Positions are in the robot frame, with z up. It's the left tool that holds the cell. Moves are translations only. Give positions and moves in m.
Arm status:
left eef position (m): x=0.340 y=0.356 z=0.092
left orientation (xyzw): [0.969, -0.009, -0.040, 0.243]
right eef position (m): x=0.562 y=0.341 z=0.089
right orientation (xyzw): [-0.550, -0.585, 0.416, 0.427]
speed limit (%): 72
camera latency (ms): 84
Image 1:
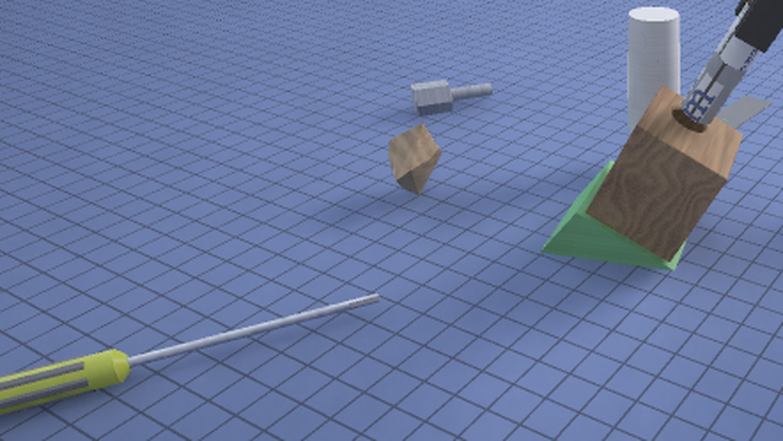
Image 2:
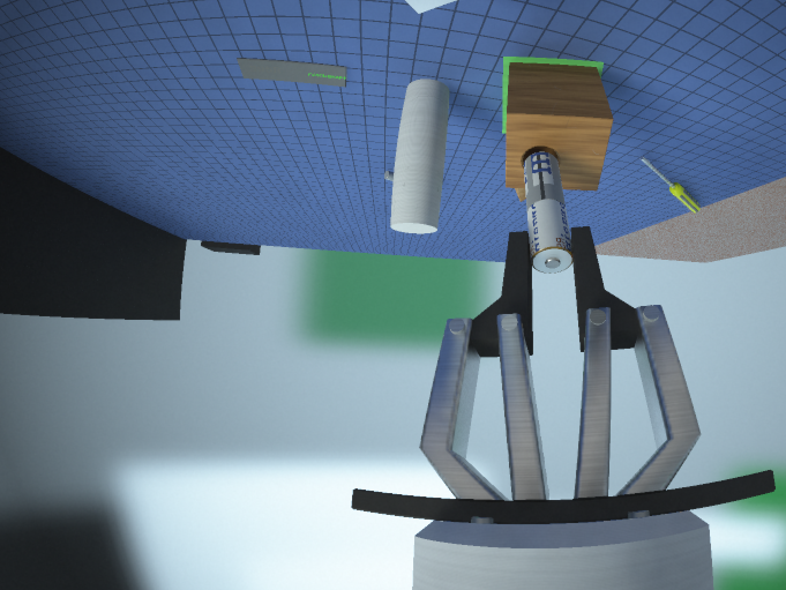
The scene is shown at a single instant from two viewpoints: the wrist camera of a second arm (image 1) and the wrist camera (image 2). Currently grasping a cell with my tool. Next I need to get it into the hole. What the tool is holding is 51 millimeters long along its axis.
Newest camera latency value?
84 ms
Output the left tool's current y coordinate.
0.356
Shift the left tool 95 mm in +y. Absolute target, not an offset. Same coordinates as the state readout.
x=0.340 y=0.451 z=0.092
